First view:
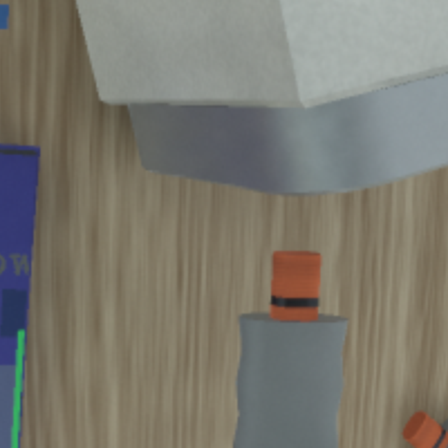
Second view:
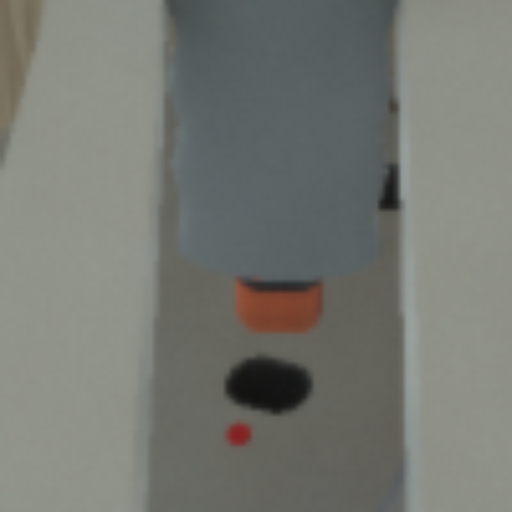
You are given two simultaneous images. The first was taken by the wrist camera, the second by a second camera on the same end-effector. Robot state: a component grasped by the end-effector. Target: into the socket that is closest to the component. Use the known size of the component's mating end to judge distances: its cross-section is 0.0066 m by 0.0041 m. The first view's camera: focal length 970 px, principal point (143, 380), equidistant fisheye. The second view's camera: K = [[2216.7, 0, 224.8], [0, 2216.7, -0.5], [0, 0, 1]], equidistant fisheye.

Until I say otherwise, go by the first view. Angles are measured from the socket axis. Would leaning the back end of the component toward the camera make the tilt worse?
Yes
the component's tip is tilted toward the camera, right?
no
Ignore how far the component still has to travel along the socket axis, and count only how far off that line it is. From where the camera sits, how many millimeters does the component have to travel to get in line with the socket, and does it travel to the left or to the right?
3 mm, to the right
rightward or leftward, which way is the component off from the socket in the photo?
leftward
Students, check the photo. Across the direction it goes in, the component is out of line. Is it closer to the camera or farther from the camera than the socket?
Closer
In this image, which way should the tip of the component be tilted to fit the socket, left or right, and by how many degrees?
Left, 13 degrees
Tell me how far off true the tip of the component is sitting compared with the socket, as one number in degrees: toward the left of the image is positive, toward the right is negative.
-13°
